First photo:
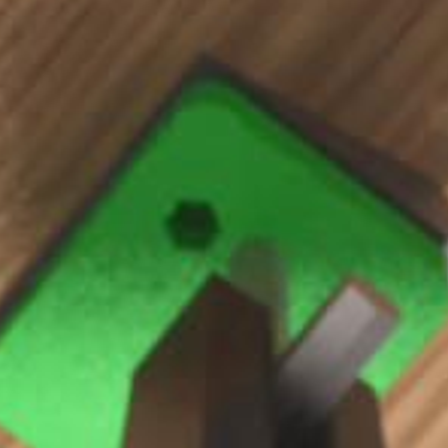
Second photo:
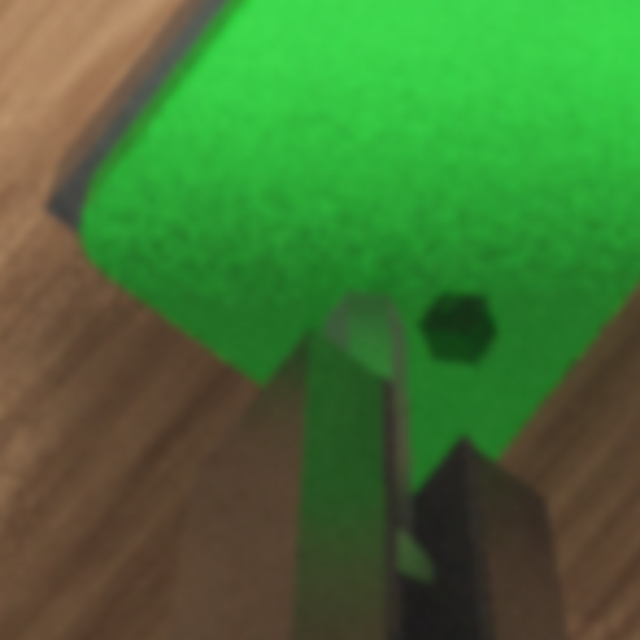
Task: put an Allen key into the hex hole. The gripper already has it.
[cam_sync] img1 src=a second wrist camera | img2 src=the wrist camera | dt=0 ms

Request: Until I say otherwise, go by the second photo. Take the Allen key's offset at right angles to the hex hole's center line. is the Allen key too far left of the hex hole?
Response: yes
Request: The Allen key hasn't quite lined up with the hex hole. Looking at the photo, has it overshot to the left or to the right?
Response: It has overshot to the left.
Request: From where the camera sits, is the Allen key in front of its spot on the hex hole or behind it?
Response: in front
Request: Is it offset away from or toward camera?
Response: Toward
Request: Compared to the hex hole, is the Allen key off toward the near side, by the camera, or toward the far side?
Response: Toward the near side, 3.3 mm.
